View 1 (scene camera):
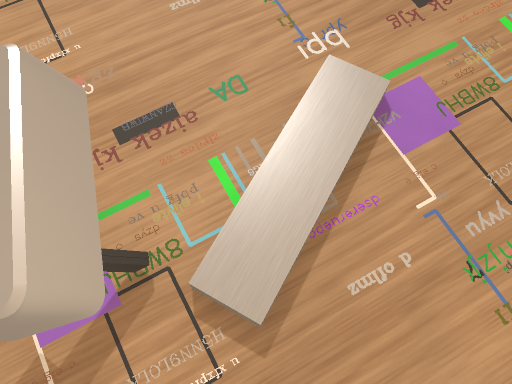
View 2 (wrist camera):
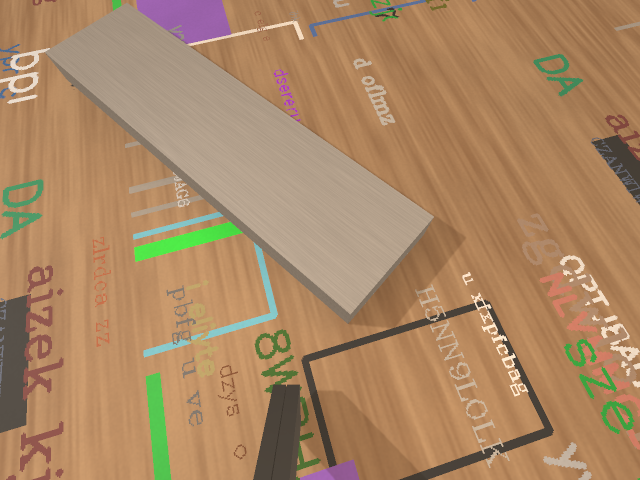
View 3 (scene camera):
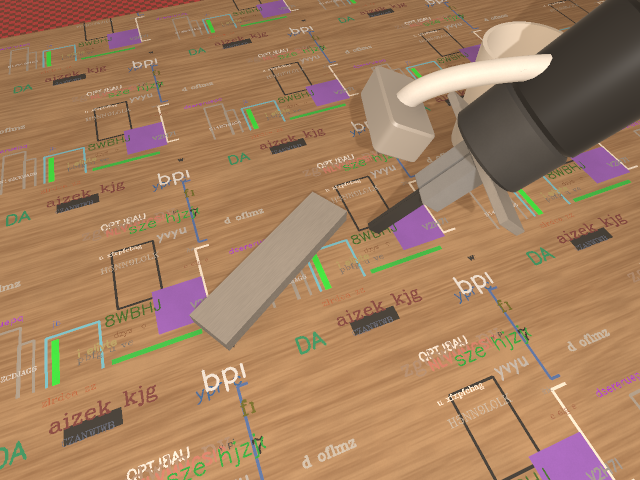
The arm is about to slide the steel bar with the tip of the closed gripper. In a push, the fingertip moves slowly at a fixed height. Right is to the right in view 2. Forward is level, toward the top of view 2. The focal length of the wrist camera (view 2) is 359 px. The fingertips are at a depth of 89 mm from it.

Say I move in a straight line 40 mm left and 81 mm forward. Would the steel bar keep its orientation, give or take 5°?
Yes

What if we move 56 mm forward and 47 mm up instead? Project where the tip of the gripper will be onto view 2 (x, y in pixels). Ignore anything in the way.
(273, 86)

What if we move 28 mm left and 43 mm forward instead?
(198, 243)
